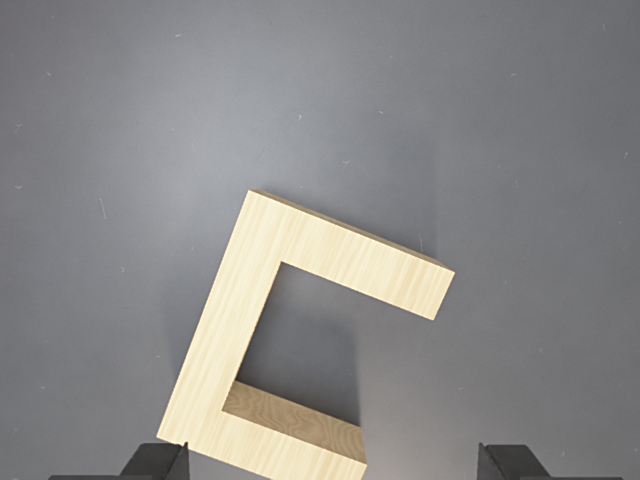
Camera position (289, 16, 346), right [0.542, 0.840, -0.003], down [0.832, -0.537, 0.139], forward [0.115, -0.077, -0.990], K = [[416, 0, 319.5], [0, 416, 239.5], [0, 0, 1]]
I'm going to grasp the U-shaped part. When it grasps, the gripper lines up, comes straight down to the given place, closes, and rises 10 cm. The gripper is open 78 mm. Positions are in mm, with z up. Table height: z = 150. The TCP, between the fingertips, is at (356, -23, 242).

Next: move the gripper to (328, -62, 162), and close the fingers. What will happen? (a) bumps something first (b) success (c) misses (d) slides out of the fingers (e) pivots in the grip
b

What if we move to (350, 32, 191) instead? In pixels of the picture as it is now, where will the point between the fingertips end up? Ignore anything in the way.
(444, 295)

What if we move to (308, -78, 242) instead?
(66, 432)

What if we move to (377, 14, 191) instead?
(438, 375)
